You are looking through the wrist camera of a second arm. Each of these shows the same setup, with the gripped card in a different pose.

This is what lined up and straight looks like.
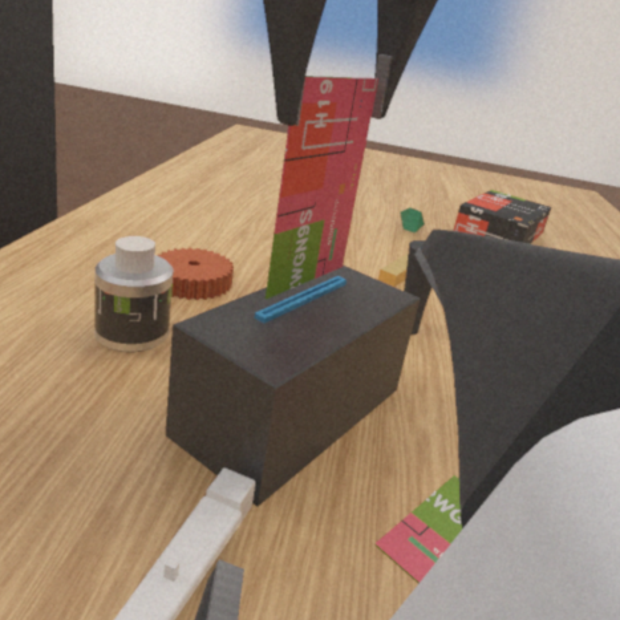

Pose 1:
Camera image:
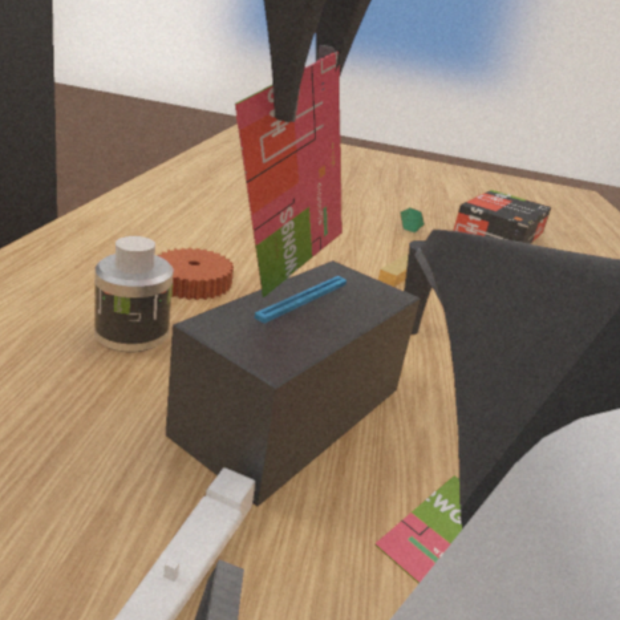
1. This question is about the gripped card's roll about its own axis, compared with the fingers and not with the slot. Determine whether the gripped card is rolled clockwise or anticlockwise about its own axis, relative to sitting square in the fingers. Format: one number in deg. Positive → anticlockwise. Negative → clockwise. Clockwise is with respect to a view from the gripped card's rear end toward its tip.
-15
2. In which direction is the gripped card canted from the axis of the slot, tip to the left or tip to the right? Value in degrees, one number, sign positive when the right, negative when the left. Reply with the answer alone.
10
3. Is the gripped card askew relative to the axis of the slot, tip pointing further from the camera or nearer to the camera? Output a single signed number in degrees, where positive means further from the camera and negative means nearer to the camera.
18
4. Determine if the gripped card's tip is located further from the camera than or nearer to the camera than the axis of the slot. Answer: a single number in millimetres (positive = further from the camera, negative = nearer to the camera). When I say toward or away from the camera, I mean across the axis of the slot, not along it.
7.8
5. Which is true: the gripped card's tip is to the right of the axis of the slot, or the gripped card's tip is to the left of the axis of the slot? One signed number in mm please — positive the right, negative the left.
-2.2
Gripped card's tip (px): (304, 263)
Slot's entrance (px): (304, 294)

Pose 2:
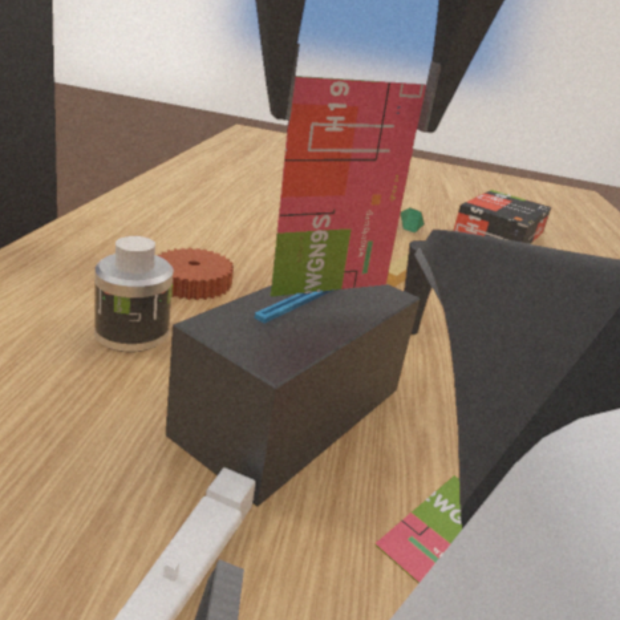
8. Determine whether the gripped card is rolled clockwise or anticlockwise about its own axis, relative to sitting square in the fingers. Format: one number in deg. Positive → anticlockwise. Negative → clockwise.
3
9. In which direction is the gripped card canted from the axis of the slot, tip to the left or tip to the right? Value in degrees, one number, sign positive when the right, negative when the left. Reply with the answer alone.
2
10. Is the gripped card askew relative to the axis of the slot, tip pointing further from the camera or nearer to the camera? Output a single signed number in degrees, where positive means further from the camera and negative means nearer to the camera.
3
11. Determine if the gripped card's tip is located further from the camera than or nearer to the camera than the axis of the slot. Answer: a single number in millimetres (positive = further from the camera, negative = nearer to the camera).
-7.0
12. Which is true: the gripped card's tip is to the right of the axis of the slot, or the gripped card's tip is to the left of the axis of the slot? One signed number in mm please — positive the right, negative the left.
10.6
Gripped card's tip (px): (330, 290)
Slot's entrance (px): (304, 294)
